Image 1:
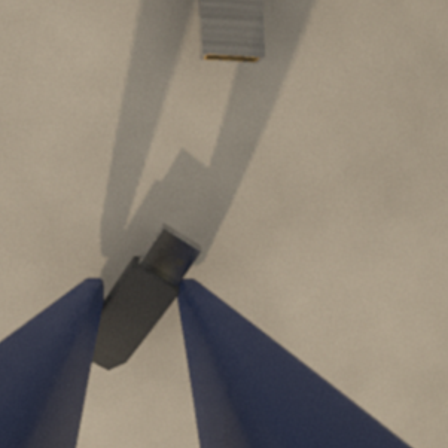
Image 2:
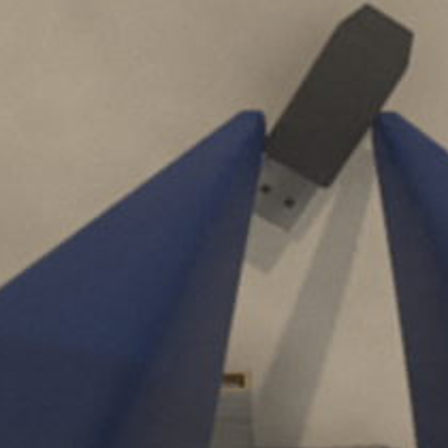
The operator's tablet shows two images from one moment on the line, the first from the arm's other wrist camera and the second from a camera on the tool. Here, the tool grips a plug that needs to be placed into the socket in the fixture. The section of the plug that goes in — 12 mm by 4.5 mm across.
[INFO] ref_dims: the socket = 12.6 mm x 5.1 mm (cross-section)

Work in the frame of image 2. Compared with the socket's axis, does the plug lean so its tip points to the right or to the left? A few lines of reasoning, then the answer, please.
Tip at (263, 214)
30 mm back along its center line: (345, 87)
If it were straight, that would be at (259, 66)
The difference has a component of 86.9 px to the right
At about 5.42 px/mm, that's 86.9 / 5.42 = 16.0 mm
Its rear end leans asin(16.0 / 30) = 32° that way, so its tip points to the left
Answer: Left
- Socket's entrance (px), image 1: (231, 58)
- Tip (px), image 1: (182, 236)
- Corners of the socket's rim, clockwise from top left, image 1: (207, 54), (258, 57), (253, 61), (205, 59)
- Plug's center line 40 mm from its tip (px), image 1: (104, 346)
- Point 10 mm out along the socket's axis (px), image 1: (232, 97)
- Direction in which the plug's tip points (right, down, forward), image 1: [0.52, -0.80, -0.31]
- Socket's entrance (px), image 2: (218, 380)
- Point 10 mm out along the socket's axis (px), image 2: (215, 350)
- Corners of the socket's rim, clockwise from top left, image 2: (193, 372), (246, 373), (244, 388), (190, 386)
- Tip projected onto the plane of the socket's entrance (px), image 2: (268, 379)
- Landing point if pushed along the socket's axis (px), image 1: (184, 57)
